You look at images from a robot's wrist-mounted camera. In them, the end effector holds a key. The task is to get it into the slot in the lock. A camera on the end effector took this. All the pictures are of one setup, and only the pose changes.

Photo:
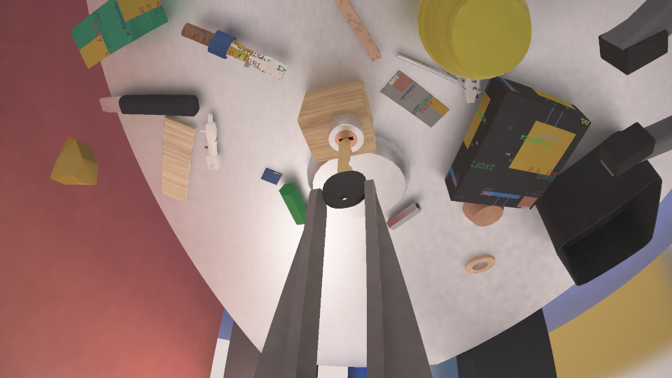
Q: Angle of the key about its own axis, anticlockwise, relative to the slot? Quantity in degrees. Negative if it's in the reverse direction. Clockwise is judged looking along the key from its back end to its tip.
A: 0
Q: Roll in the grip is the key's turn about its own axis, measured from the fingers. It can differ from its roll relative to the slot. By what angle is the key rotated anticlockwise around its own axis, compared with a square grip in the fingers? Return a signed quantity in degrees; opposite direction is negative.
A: 0
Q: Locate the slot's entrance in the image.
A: (346,139)
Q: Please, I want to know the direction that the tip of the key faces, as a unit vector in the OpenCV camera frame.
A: [0.04, -0.72, 0.69]
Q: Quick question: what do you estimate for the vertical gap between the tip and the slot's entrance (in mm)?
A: 0.2 mm

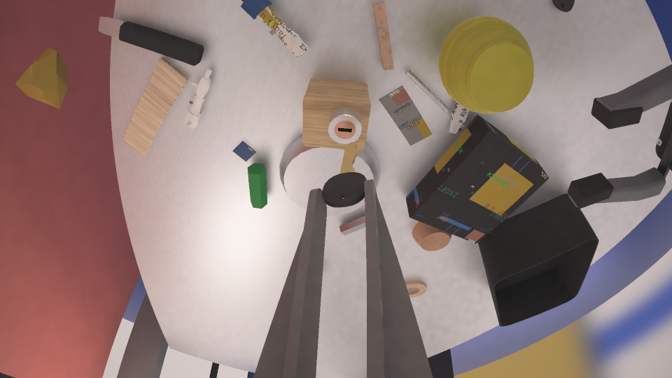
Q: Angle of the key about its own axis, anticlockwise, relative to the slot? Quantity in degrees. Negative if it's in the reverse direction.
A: 20
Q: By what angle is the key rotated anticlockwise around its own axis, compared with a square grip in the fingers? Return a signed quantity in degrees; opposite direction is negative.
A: 0
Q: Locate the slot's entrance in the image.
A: (345,130)
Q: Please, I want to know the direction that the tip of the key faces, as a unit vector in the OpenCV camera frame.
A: [0.15, -0.67, 0.73]
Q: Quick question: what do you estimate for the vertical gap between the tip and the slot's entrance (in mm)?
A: 11.9 mm

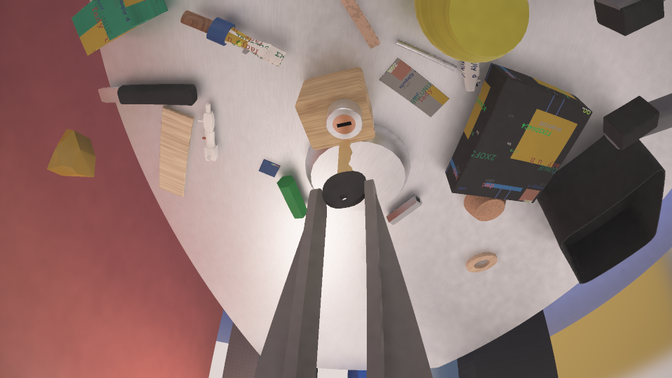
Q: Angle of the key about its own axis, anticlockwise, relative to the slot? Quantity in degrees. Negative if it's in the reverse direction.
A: 0
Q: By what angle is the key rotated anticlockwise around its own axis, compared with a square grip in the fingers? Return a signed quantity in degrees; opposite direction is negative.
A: 0
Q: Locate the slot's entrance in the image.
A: (344,124)
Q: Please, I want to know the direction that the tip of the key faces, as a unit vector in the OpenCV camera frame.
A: [0.05, -0.71, 0.70]
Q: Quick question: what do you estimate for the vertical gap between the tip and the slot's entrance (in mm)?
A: 3.5 mm

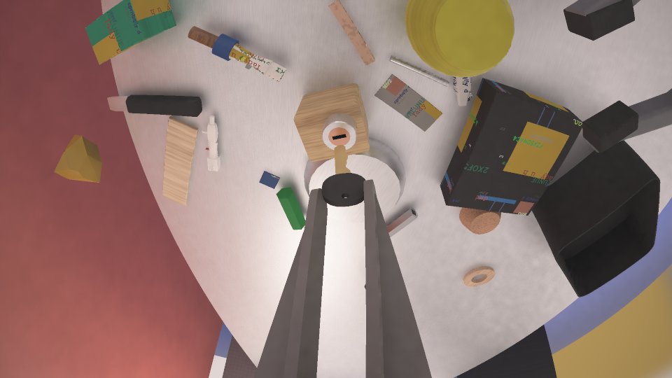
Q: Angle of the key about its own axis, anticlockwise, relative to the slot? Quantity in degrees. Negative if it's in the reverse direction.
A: -10
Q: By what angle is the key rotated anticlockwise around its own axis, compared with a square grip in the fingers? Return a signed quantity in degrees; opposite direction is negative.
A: -10
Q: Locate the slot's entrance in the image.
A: (339,136)
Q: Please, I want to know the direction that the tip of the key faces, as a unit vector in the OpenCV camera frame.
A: [-0.03, -0.63, 0.77]
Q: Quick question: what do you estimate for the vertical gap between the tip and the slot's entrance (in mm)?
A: 7.2 mm

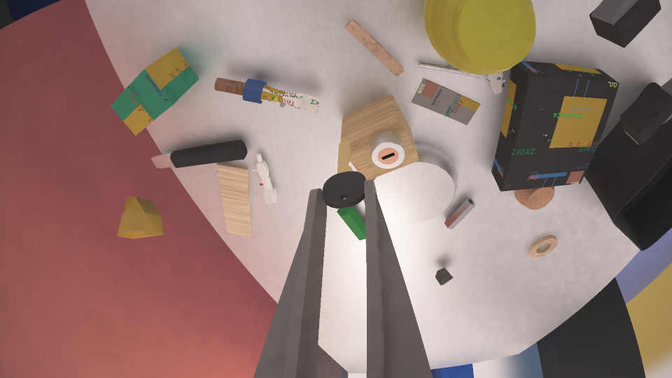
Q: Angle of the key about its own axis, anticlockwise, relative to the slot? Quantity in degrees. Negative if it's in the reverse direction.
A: -16
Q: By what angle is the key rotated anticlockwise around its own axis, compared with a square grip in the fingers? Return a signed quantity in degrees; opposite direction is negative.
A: 0
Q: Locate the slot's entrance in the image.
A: (388,156)
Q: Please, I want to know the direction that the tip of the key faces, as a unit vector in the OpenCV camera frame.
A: [0.04, -0.70, 0.71]
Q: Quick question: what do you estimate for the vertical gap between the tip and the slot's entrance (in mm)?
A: 2.2 mm

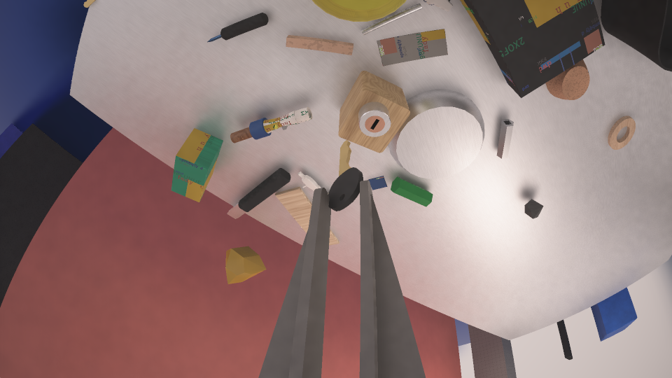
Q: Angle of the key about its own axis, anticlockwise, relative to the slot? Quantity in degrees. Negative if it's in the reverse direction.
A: -18
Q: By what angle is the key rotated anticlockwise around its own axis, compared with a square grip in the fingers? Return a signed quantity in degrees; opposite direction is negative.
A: 32
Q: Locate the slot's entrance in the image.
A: (374,124)
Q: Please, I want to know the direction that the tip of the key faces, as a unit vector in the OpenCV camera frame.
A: [0.05, -0.69, 0.72]
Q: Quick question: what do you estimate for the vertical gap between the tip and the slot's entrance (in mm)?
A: 26.1 mm
